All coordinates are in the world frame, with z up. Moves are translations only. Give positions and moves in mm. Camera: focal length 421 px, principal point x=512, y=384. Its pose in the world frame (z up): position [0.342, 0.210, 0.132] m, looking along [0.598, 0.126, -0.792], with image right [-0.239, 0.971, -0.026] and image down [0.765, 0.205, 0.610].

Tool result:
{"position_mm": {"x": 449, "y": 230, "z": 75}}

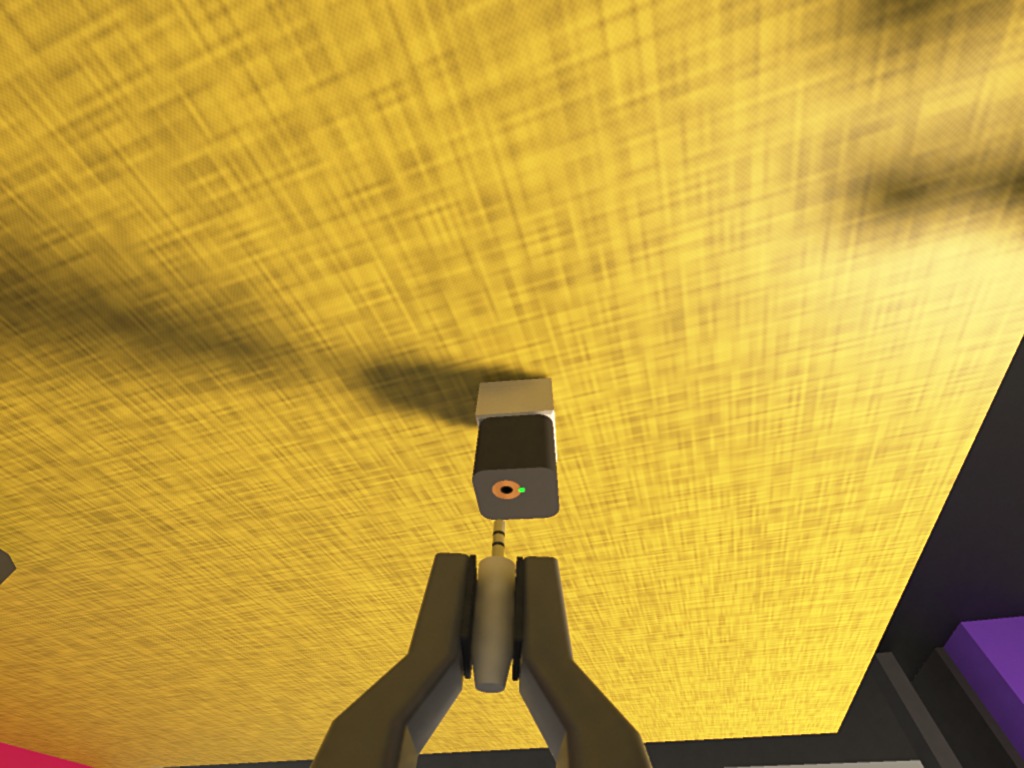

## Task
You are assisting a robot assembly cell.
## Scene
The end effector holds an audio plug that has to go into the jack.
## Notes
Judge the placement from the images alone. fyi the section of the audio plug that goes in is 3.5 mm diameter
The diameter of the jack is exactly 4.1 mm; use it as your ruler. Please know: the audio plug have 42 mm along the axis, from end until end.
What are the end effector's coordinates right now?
{"x": 449, "y": 230, "z": 75}
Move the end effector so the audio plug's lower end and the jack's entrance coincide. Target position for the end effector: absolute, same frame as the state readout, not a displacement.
{"x": 449, "y": 232, "z": 63}
